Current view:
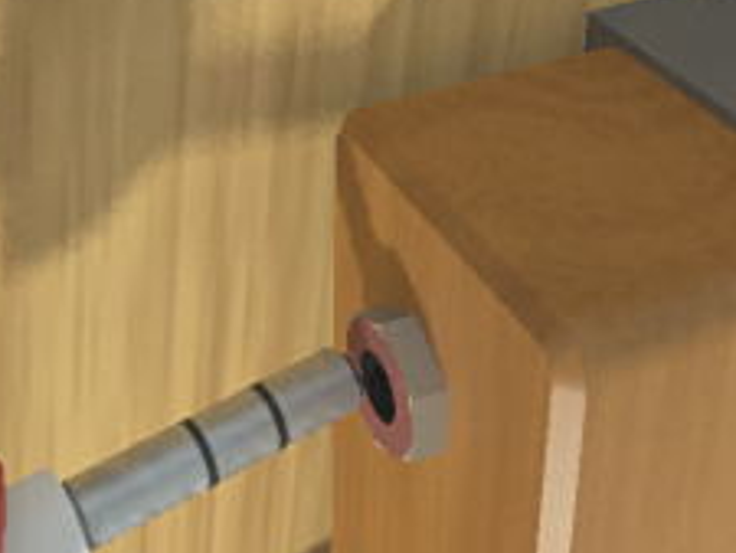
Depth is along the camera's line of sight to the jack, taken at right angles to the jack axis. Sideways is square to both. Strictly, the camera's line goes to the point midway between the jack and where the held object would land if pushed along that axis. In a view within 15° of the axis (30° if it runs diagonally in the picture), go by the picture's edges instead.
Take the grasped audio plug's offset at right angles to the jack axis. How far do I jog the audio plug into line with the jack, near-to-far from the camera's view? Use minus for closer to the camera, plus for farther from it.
-2 mm

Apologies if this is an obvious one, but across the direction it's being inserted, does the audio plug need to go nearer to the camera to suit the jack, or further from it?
nearer

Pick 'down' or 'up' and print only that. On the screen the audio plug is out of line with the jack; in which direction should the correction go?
down

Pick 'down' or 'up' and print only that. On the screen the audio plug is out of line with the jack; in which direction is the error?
up

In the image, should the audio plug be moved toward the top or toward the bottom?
Bottom

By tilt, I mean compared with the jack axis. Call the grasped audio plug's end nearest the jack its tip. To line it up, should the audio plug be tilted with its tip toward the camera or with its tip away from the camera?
Tilt it 2.3° with its tip toward the camera.

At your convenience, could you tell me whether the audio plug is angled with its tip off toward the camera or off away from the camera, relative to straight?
Away

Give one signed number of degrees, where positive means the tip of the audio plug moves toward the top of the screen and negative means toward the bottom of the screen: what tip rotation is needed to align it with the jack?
-8.8
